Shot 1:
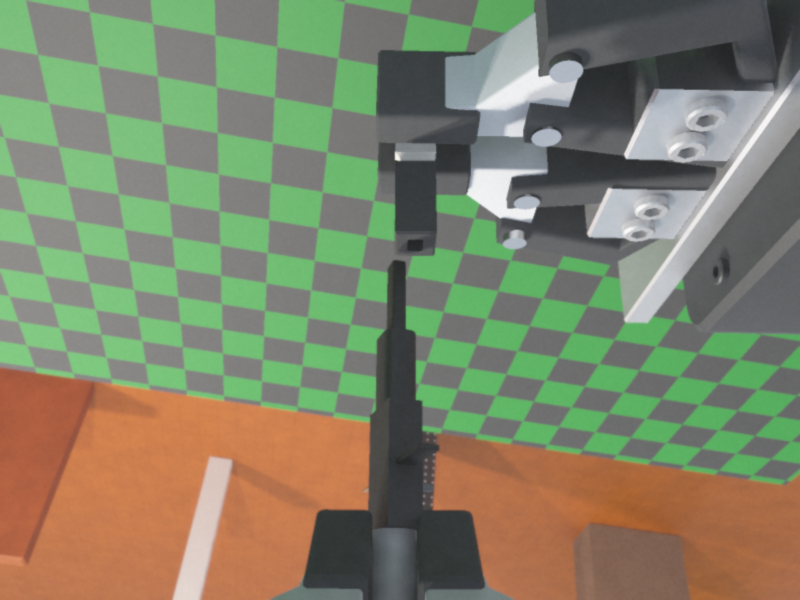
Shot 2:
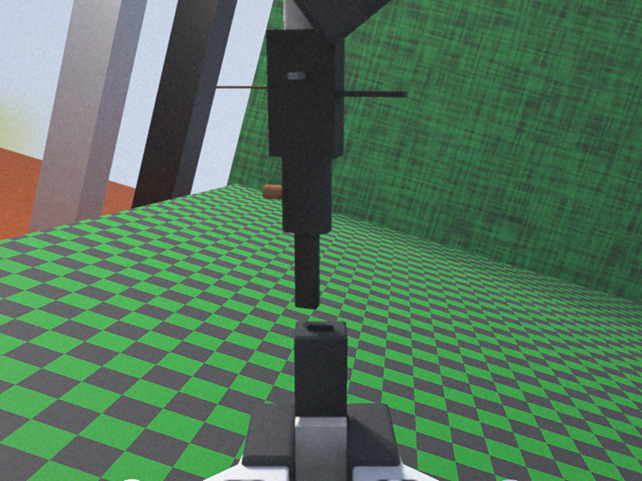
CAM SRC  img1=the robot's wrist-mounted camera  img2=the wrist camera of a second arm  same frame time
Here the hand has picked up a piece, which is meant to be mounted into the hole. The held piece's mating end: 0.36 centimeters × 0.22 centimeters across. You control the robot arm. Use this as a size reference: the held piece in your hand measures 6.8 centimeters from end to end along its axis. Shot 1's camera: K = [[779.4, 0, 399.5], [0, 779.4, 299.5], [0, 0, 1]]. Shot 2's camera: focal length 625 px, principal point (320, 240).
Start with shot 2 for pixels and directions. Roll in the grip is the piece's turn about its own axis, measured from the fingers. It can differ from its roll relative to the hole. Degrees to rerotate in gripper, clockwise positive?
-17.5°
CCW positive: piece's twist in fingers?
-17.5°
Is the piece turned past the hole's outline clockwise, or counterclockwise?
clockwise
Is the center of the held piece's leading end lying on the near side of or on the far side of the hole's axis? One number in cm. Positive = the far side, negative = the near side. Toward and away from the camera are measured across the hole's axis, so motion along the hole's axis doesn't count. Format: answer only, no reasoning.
0.29
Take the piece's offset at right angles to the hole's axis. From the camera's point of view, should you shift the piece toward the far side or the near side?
The near side
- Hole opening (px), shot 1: (415, 245)
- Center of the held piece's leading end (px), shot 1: (396, 265)
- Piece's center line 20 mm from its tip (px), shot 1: (395, 385)
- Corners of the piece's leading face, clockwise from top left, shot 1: (393, 259), (406, 261), (399, 270), (386, 268)
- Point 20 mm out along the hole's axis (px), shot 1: (415, 365)
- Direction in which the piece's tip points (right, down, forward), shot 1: [0.01, -0.91, 0.41]
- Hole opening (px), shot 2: (320, 328)
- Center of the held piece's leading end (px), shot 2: (307, 306)
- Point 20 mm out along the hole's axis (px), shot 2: (320, 199)
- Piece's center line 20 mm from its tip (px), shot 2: (306, 179)
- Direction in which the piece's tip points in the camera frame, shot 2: [0.00, 0.97, 0.26]
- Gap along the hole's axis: 0.24 cm
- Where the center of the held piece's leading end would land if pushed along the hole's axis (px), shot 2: (307, 320)
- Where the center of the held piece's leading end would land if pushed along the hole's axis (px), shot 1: (396, 251)
